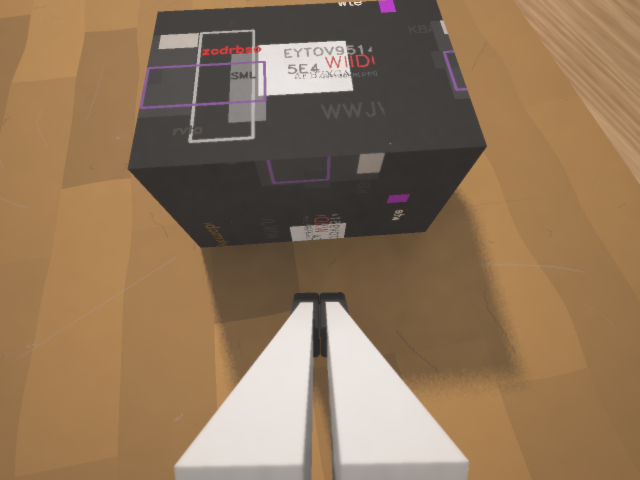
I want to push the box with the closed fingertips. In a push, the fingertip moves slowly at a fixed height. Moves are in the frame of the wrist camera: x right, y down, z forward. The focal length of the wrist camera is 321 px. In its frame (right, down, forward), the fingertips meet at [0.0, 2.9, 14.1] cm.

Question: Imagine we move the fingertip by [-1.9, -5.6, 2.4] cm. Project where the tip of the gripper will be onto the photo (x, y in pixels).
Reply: [282, 187]

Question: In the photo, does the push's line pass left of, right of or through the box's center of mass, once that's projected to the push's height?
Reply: Left of it

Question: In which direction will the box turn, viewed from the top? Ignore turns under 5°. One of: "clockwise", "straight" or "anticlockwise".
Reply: clockwise

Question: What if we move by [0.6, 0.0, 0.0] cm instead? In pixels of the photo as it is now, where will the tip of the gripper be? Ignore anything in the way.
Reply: [334, 305]
